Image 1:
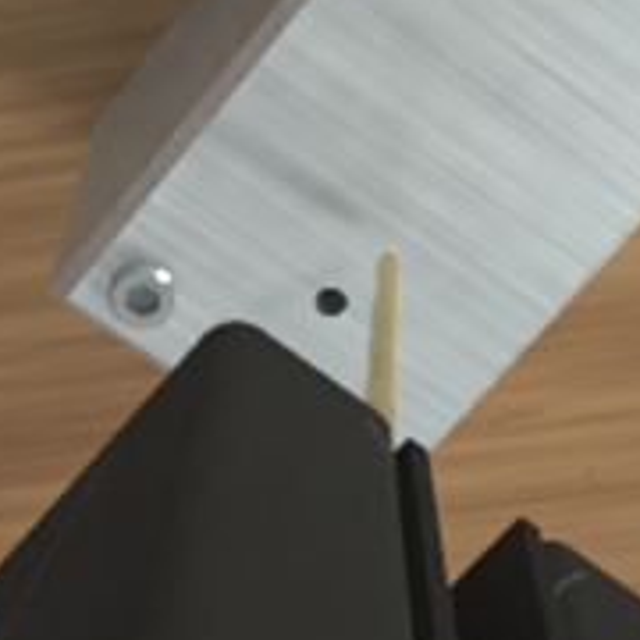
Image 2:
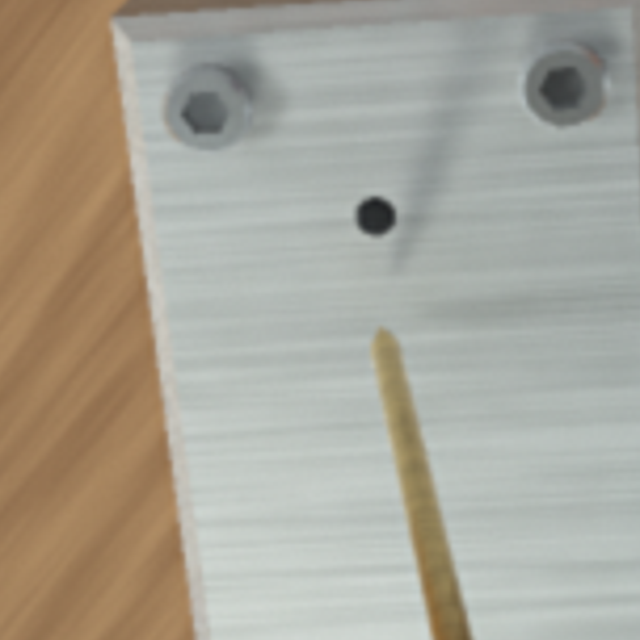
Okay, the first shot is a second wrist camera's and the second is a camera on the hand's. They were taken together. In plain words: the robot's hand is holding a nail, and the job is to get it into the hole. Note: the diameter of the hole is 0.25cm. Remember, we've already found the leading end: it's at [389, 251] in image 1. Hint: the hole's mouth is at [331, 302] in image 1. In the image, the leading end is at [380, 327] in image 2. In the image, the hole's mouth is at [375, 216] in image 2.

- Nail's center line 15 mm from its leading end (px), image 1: [383, 337]
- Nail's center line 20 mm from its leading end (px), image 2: [422, 507]
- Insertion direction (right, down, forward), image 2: [0.03, -0.27, 0.96]
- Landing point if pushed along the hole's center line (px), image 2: [382, 317]
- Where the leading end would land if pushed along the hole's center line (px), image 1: [387, 241]
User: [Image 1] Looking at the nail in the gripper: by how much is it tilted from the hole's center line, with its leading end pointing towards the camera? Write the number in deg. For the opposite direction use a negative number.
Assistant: -9
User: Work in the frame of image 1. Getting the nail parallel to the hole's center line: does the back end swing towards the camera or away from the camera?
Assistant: Away
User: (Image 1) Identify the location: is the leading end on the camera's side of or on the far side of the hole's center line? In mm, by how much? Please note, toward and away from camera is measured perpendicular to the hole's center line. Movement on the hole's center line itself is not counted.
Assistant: 4.7 mm to the camera's side
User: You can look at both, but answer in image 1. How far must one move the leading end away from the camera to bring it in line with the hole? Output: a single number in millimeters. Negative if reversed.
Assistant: +4.7
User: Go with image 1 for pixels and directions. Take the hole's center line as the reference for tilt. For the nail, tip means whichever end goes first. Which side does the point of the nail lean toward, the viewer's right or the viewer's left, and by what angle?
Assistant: The viewer's right, 5°
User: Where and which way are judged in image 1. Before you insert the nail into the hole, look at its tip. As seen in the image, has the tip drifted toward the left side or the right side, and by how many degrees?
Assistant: The right side, 5 degrees
